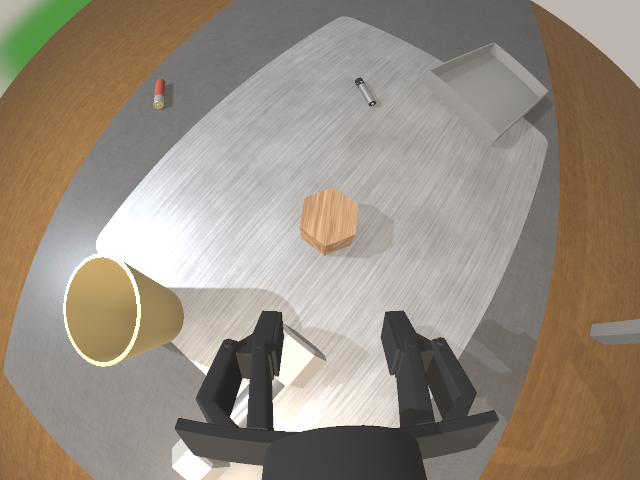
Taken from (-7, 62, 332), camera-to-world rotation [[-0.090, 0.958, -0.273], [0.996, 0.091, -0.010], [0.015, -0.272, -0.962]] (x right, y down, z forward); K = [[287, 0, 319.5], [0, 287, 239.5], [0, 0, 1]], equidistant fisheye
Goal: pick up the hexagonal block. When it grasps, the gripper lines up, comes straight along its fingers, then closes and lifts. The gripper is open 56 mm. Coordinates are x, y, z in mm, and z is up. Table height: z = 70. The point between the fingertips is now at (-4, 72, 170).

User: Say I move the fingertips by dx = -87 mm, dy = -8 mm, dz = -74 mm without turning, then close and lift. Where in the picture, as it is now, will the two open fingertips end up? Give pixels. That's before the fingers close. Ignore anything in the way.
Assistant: (295, 220) and (359, 221)

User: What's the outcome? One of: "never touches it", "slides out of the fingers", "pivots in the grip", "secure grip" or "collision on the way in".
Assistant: secure grip

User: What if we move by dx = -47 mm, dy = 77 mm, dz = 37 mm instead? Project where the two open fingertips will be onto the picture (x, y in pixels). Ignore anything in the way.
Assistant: (444, 239) and (528, 240)

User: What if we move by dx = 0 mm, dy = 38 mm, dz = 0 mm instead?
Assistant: (351, 331) and (443, 326)
